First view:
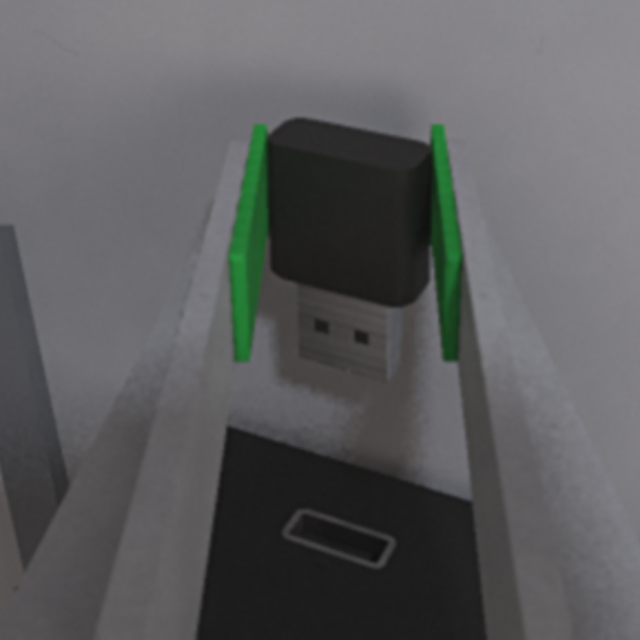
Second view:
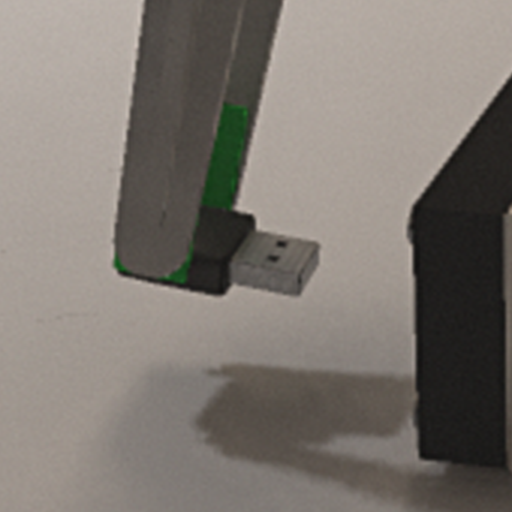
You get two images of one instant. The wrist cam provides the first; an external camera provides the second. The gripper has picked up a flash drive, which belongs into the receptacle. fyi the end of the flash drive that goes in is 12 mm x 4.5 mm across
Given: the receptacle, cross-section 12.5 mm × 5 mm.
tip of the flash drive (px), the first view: (349,360)
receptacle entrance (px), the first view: (339,537)
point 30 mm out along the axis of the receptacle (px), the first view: (358,334)
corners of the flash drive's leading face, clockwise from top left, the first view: (314,338), (402,362), (387,384), (297,358)
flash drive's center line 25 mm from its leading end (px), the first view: (348,180)
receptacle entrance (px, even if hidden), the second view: (468,287)
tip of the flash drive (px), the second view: (310,270)
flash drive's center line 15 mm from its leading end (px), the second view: (222,252)
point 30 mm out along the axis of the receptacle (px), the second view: (291,271)
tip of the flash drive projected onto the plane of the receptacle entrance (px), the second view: (467,284)
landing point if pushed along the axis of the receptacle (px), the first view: (332,540)
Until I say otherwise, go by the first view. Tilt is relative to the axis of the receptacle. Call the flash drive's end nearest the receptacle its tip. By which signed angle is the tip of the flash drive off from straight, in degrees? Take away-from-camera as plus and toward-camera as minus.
+6°
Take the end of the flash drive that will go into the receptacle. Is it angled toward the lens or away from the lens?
Away from the lens
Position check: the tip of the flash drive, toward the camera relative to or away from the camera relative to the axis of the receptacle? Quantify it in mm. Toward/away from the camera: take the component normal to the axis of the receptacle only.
toward, 0.6 mm
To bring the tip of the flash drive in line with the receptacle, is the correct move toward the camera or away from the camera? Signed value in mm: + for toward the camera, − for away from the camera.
-0.6
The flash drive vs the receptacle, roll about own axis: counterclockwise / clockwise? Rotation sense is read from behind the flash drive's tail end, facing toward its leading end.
clockwise
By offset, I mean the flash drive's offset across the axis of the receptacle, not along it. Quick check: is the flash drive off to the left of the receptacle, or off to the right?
It's off to the left.
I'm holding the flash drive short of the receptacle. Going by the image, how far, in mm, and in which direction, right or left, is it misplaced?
0.8 mm, left
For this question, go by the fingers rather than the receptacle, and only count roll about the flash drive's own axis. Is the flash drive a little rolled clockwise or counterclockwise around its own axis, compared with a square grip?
clockwise
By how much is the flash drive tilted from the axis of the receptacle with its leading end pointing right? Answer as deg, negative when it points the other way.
5
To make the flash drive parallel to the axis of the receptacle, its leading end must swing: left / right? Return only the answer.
left
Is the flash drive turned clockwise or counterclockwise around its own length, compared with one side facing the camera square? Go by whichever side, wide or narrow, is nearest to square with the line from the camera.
clockwise
